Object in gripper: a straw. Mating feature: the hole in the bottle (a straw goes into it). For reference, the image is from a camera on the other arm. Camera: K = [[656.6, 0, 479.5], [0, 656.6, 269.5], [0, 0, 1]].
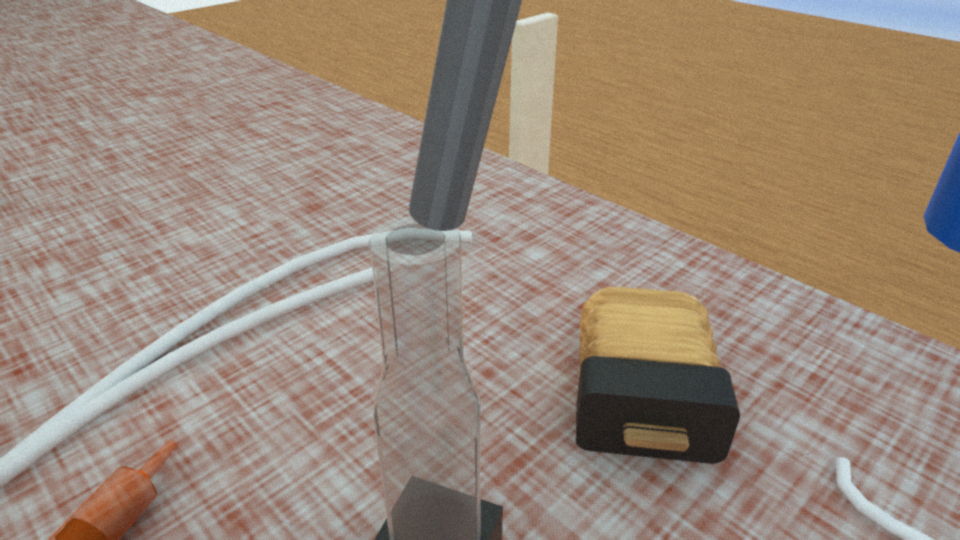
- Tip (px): (437, 211)
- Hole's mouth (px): (415, 238)
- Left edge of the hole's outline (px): (385, 240)
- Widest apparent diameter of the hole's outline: 60 px
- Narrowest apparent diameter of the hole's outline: 31 px
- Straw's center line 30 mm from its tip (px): (471, 59)
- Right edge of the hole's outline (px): (445, 237)
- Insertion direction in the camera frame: [0.00, 0.82, 0.57]
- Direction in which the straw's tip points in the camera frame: [-0.22, 0.71, 0.67]
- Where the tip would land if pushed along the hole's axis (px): (439, 262)
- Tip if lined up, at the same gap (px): (411, 190)
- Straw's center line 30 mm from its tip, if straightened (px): (429, 44)
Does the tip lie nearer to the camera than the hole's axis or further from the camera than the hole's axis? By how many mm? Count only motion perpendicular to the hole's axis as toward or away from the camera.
Nearer, 8.9 mm
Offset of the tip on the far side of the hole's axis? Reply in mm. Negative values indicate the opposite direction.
-8.9
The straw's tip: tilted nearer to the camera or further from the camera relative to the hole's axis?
Further
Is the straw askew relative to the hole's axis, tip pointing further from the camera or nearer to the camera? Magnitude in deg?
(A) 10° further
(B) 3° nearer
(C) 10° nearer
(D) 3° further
A
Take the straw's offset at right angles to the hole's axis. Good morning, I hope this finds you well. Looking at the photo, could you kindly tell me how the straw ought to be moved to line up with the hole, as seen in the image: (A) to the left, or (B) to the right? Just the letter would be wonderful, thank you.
A
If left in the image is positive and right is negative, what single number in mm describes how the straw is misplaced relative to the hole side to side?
-4.5 mm
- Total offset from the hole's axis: 10.0 mm
